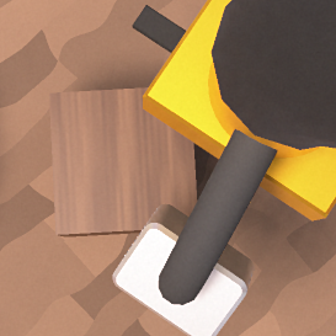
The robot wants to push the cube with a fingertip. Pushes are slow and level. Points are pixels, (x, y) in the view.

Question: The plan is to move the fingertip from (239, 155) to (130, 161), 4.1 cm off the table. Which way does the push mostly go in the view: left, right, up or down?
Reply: left

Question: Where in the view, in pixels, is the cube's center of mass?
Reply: (124, 164)

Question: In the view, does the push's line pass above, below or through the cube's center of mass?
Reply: Through it

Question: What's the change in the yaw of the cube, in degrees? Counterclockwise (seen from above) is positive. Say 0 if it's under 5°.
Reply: 0
